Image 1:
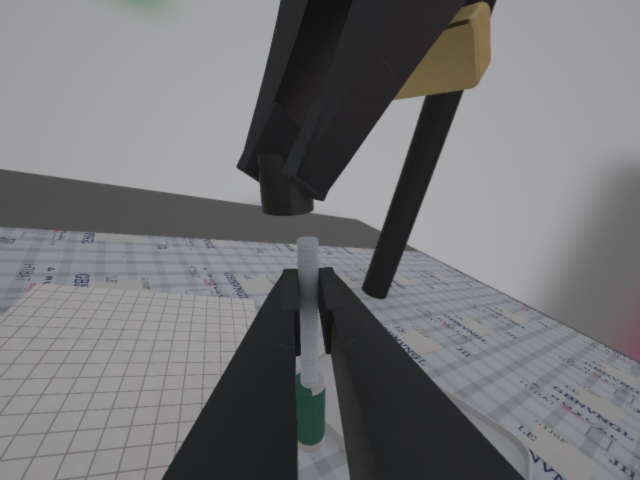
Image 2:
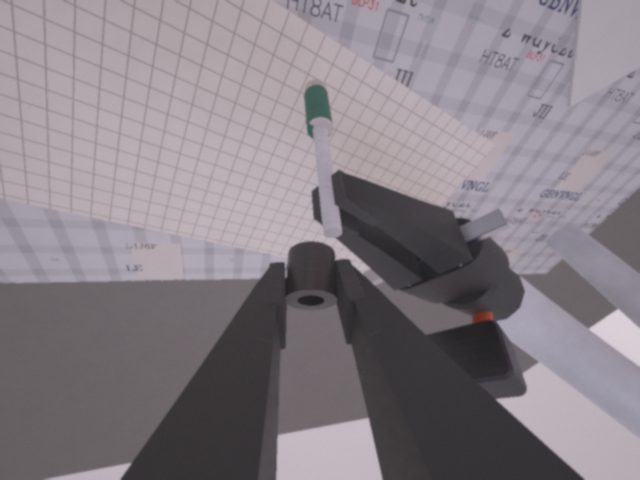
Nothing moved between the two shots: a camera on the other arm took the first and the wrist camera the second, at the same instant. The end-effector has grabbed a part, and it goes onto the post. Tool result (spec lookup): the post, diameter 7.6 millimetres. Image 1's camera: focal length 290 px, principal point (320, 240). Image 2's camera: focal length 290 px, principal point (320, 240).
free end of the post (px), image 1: (307, 240)
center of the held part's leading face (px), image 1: (288, 210)
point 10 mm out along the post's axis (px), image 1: (307, 212)
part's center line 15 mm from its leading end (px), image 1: (285, 167)
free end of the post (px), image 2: (332, 233)
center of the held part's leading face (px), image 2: (311, 253)
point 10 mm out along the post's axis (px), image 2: (335, 254)
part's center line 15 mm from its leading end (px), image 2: (311, 289)
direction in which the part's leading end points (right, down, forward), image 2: [-0.01, -0.83, 0.56]
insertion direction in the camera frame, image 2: [-0.08, -0.84, 0.53]
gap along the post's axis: 9.0 mm
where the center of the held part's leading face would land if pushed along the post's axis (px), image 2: (310, 234)
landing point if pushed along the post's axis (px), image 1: (289, 234)
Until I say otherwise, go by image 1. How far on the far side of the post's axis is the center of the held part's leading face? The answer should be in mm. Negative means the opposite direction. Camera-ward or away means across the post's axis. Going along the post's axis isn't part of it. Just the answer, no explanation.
6.4
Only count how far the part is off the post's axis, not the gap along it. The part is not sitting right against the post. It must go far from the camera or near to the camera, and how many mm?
Near to the camera, by 6.4 mm.
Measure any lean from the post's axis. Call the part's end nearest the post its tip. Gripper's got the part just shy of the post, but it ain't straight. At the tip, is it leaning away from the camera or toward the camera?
Toward
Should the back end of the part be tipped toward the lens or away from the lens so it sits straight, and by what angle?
Toward the lens, 4°
